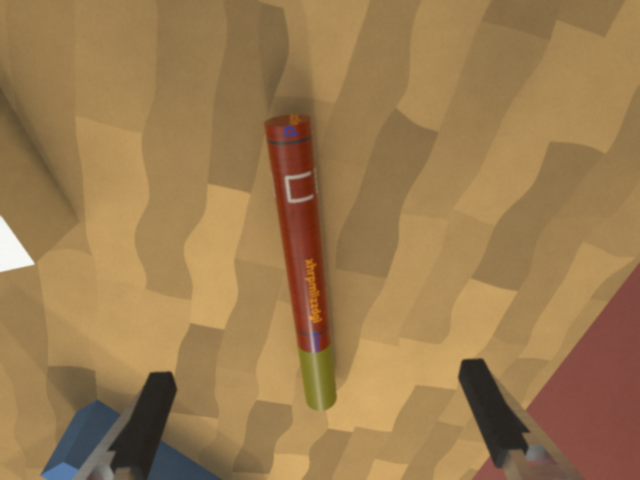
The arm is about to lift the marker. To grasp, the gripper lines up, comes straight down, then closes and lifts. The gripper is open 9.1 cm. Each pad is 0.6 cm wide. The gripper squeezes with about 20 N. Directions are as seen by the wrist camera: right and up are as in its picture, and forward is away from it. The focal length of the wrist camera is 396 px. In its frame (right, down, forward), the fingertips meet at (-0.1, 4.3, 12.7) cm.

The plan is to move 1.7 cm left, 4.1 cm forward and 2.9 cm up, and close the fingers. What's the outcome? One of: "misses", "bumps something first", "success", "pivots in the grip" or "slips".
success

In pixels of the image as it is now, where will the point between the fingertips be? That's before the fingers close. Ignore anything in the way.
(278, 274)
